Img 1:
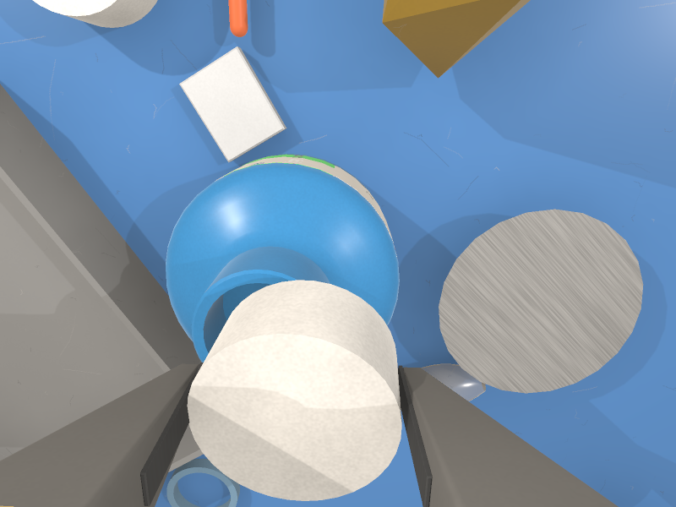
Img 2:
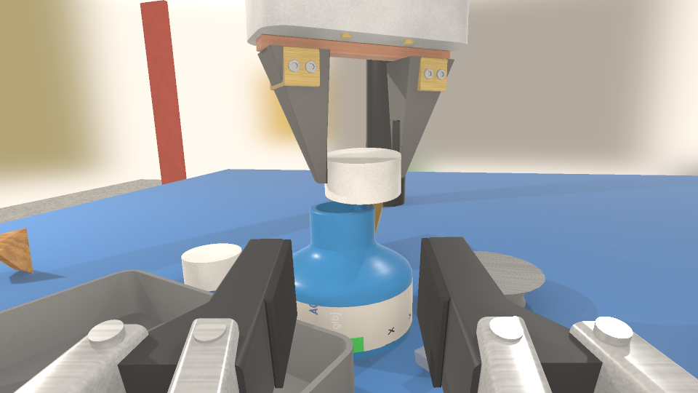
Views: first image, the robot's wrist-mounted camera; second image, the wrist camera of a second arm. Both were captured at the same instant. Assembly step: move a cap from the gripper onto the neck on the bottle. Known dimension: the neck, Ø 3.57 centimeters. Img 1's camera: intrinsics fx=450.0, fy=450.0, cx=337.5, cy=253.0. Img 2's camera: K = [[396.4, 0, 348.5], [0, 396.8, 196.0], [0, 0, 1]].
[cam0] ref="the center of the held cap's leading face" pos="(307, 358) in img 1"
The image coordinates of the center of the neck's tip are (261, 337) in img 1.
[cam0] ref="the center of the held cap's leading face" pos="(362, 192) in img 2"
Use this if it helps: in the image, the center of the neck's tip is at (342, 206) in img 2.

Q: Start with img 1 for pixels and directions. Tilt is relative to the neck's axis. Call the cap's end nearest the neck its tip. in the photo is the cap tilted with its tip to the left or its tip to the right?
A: right
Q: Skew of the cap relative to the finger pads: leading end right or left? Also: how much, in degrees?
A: Right, 5°
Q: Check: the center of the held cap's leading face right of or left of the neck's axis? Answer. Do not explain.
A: Right
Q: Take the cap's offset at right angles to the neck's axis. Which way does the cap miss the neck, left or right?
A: right
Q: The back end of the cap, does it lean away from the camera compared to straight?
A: Yes
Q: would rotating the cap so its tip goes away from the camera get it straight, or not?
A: yes
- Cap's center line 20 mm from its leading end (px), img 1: (294, 420)
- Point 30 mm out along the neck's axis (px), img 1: (232, 415)
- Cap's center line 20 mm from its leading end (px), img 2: (362, 157)
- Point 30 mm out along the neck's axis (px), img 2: (340, 151)
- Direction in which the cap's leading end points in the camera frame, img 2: [0.03, 0.95, 0.30]
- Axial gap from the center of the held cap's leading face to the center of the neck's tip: 6.7 mm
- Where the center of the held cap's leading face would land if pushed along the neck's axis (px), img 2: (363, 204)
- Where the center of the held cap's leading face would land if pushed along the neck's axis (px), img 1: (310, 344)
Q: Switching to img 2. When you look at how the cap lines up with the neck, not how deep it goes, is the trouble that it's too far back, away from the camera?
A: Yes
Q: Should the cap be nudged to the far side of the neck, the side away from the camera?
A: No
